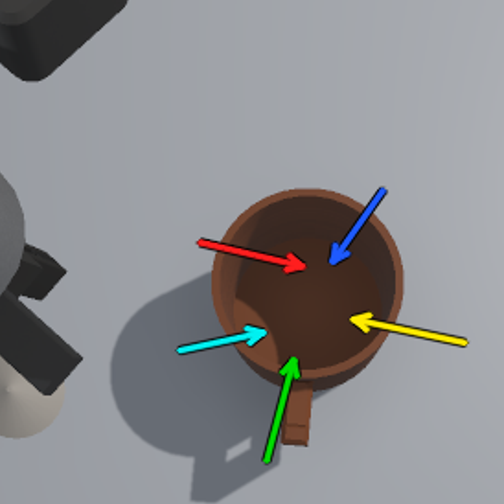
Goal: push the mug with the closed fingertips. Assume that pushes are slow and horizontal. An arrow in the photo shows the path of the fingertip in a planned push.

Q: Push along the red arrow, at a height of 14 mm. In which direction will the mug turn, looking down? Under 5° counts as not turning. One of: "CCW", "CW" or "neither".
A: CW

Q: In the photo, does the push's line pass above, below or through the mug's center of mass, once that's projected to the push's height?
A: Above it

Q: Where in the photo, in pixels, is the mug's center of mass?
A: (306, 312)

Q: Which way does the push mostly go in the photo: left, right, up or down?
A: right
